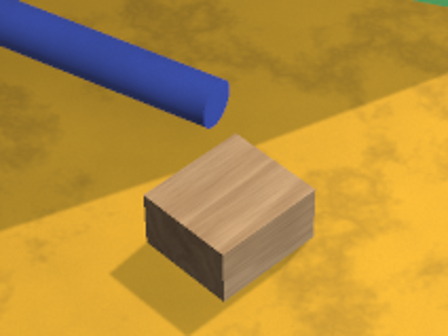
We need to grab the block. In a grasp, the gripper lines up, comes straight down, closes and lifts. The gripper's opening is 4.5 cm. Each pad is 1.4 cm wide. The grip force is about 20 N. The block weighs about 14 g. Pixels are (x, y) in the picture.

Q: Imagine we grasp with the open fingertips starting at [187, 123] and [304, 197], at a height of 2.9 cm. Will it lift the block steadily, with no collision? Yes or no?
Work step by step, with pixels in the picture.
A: Way in: clear.
Between the pads: nothing. They close 0.9 cm short of it.
Answer: No
